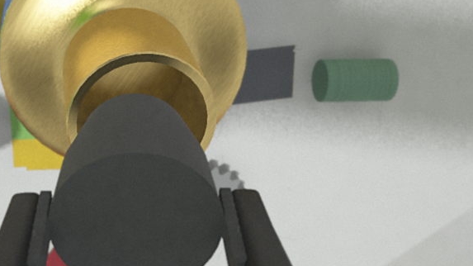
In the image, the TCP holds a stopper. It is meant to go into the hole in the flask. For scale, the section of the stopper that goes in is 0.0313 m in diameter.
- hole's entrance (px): (142, 123)
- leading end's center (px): (134, 140)
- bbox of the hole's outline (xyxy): [76, 62, 207, 179]
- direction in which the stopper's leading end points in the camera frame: [-0.01, -0.53, 0.85]
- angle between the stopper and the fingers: 0 degrees
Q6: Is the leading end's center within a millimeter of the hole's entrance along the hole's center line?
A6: no
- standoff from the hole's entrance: 8.9 mm
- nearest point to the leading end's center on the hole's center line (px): (147, 141)
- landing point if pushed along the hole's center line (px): (130, 122)
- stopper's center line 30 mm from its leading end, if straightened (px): (153, 216)
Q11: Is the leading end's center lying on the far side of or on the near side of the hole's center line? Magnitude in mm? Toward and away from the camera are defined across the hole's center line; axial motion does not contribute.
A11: near side, 1.3 mm
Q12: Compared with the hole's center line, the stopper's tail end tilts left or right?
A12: left
